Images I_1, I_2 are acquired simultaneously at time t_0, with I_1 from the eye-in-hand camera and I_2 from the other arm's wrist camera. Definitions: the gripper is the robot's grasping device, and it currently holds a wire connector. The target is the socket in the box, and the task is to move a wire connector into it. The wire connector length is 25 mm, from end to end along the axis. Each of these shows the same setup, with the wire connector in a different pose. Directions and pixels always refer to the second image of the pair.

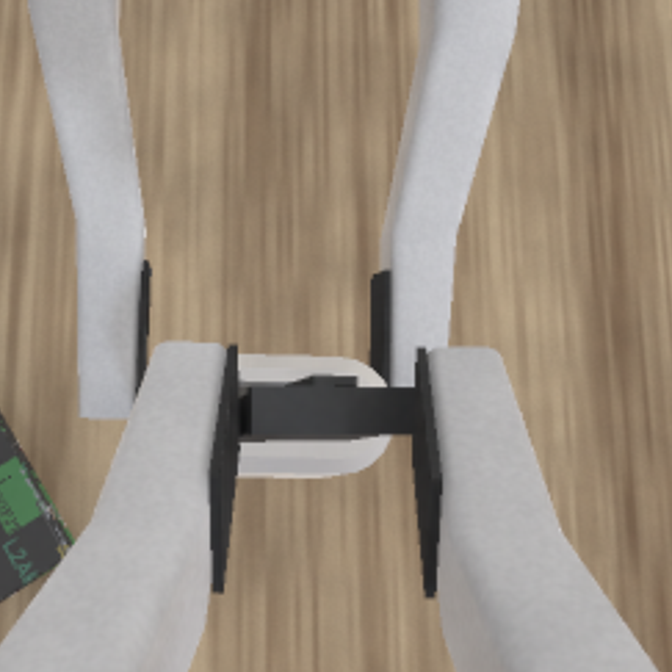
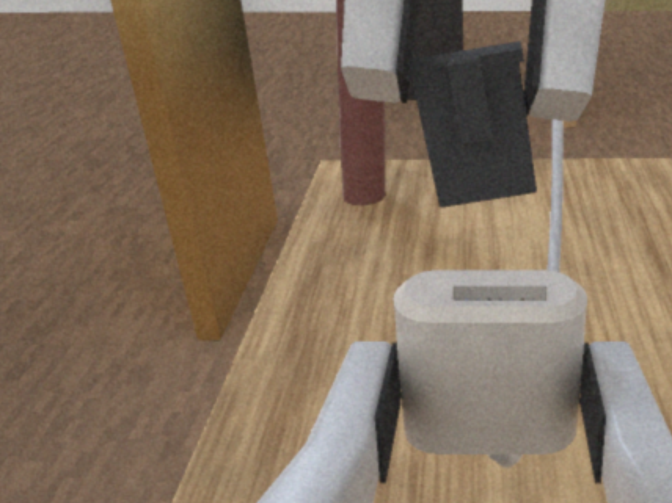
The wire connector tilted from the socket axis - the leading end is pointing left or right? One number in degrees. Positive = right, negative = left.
9
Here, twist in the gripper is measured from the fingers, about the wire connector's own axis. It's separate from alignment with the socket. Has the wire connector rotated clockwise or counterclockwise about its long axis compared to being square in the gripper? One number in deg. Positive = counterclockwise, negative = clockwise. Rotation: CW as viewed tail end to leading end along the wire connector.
2
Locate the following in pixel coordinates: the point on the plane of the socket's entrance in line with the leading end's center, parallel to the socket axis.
[488, 280]
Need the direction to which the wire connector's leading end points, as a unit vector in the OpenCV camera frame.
[0.16, 0.86, 0.49]

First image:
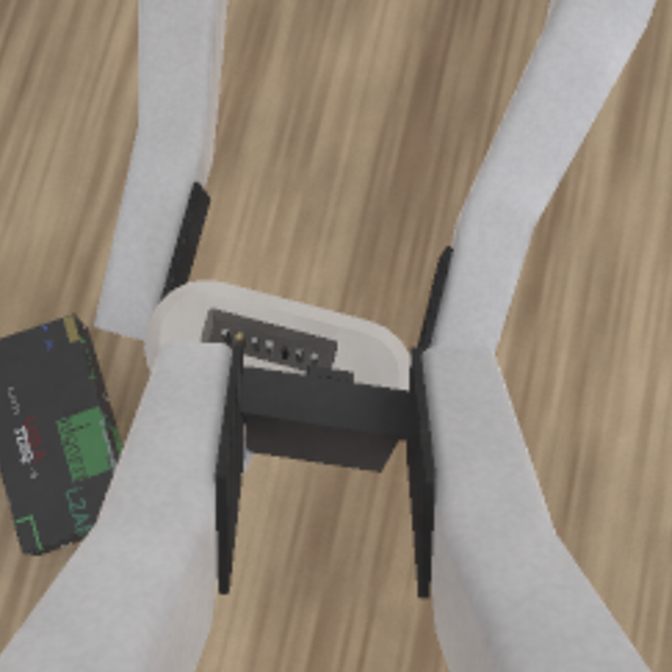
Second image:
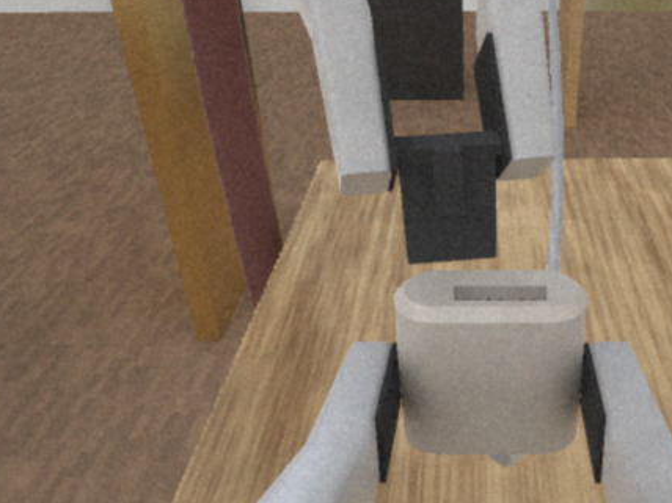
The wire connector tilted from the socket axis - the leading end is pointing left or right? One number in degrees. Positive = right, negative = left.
1
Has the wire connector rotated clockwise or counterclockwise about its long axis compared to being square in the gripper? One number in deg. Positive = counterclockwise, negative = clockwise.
-7
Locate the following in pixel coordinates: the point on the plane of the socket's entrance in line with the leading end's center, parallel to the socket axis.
[452, 261]
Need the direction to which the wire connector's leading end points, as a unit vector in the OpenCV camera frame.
[0.01, 0.81, 0.59]

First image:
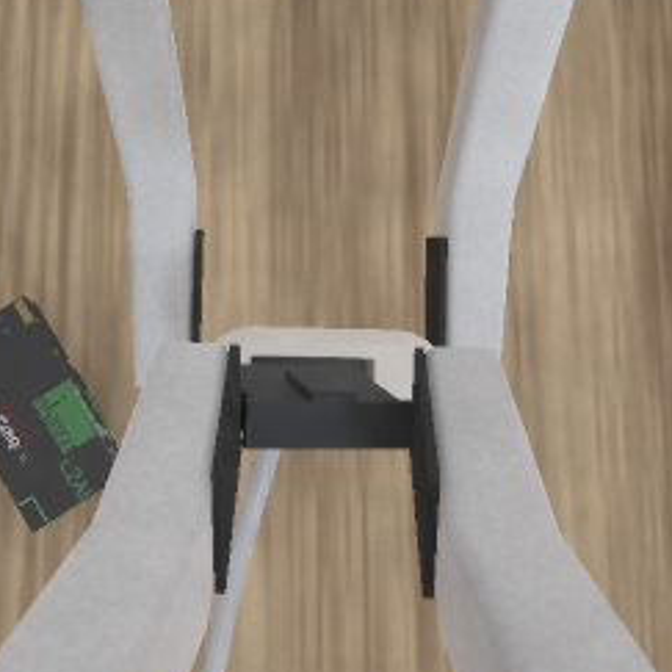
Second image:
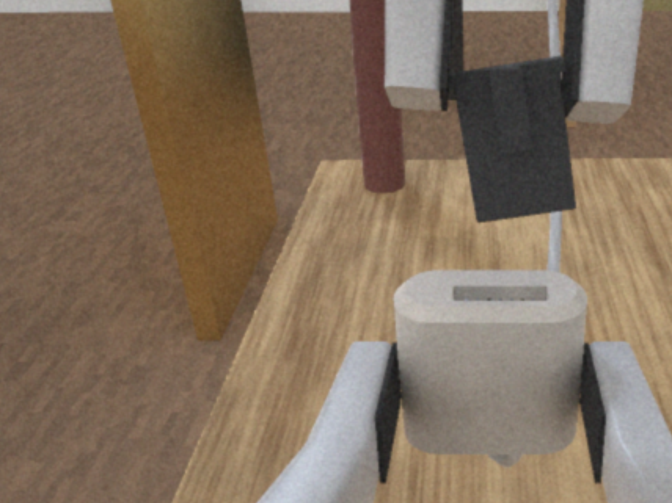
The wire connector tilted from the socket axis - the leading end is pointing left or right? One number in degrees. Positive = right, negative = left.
9
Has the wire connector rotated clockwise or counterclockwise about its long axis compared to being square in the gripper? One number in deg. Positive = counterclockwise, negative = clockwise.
-2
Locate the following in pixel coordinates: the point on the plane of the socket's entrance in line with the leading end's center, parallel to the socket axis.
[524, 289]
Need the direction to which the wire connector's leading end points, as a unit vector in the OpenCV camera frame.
[0.15, 0.93, 0.32]

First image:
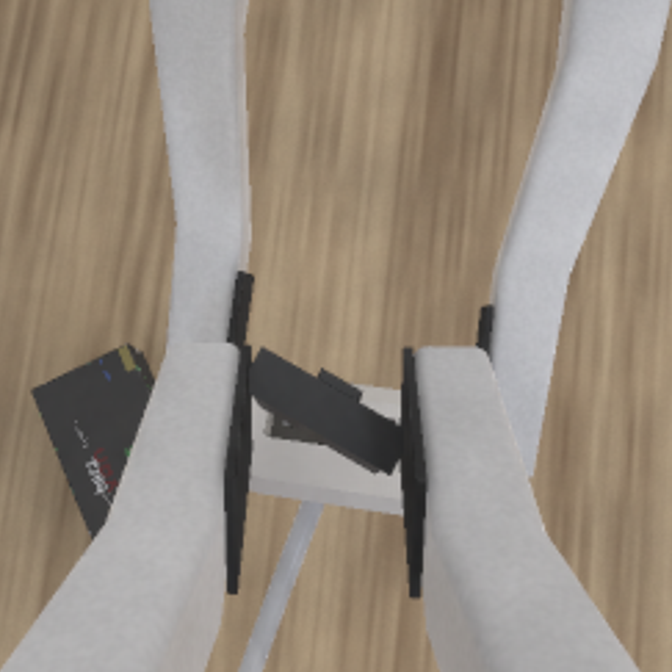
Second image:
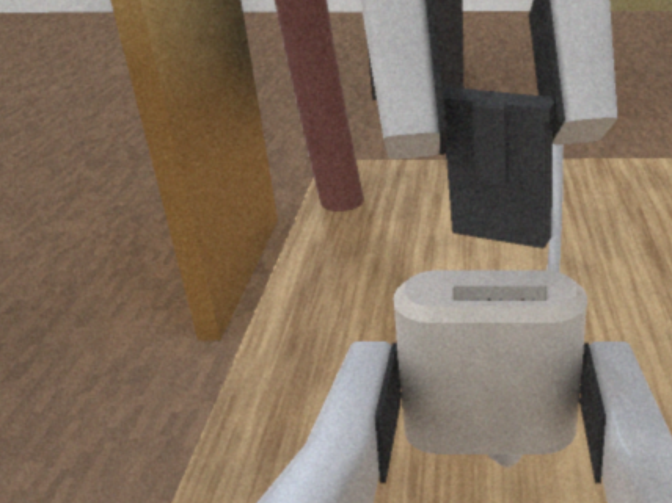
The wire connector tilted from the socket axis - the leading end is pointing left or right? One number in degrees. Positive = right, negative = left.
2
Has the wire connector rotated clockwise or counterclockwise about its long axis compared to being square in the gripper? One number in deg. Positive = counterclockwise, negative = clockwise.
-29
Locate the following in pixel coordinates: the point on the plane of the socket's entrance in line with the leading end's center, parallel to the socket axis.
[500, 292]
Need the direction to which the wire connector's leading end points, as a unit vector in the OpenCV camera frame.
[0.04, 0.85, 0.52]

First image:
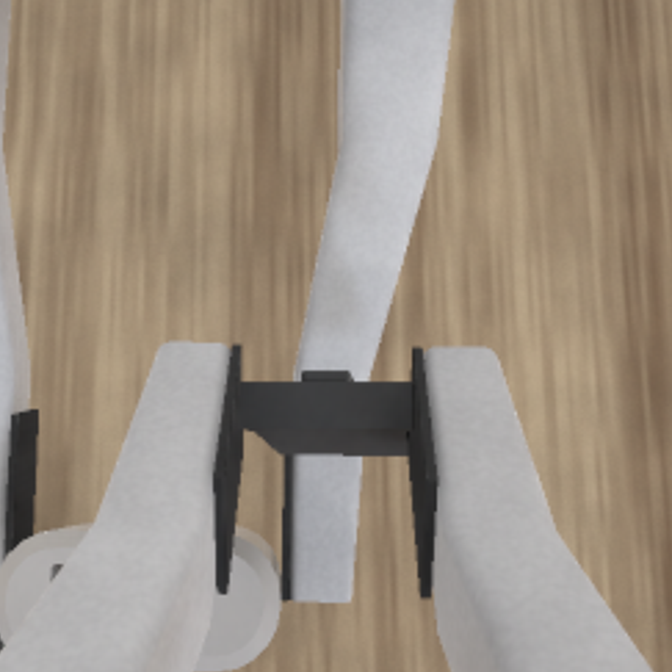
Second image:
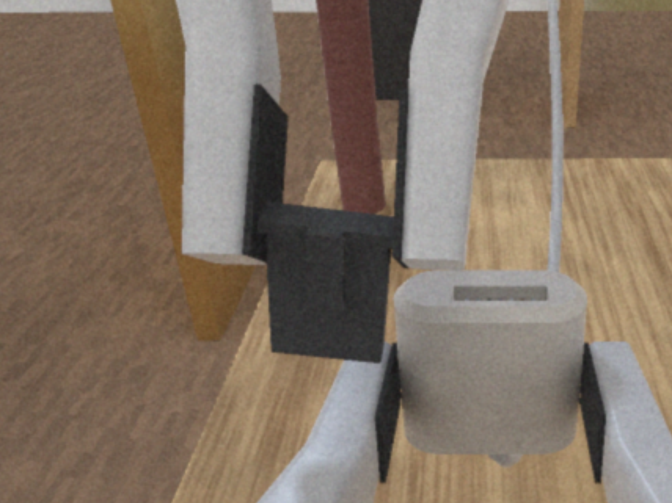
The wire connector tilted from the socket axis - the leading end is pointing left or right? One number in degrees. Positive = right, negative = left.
-7
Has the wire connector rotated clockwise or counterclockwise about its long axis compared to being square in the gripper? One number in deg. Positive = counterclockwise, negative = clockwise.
0
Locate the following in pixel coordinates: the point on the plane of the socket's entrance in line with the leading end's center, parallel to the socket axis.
[329, 356]
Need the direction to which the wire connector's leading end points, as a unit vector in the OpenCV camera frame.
[-0.14, 0.81, 0.57]

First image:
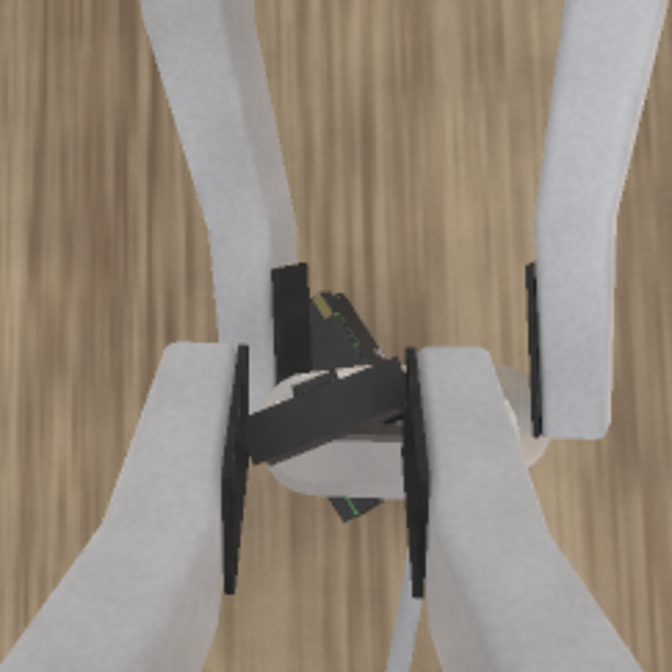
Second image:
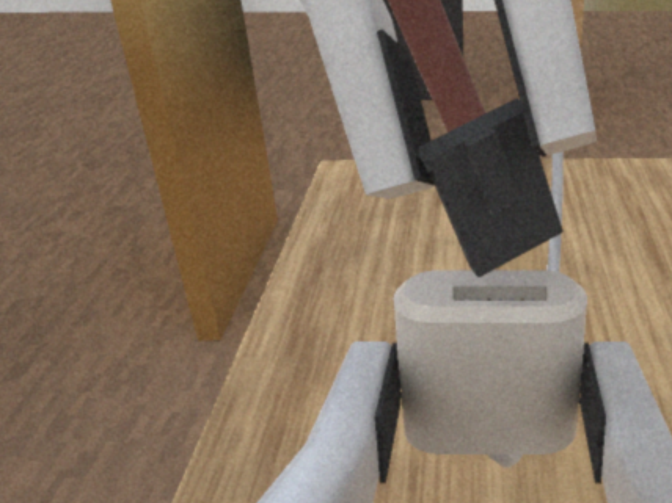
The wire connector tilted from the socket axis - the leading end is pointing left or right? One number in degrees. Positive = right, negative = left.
17
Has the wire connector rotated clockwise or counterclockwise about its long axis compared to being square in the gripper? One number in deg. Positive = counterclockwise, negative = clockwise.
23
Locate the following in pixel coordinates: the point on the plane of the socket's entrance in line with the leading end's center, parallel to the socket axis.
[515, 294]
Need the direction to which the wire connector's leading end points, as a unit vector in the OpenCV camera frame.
[0.30, 0.75, 0.59]
